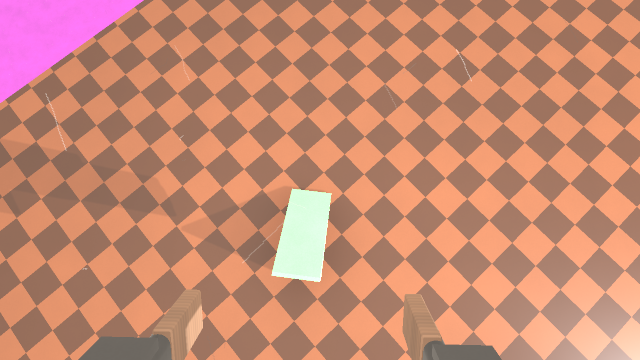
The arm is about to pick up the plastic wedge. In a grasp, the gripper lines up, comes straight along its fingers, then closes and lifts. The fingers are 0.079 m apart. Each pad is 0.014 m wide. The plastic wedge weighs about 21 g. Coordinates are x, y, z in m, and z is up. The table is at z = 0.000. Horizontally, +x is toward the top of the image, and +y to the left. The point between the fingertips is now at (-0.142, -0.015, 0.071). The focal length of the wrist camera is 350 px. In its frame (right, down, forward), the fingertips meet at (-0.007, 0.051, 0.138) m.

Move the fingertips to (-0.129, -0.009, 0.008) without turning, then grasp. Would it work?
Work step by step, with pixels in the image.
Open fingertips: (230, 271) and (367, 273)
Their height above the table: 0.008 m
Way in: clear.
The fingers overlap it by 0.024 m from their tips.
Width at the pads: 0.025 m
Once gripped, the pads press on it head-on.
Weight: about 21 g
Center of mass: (303, 243)
The pads can hold that.
Answer: Yes

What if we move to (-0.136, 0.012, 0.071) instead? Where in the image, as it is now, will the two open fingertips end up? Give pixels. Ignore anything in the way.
(136, 291) and (333, 295)
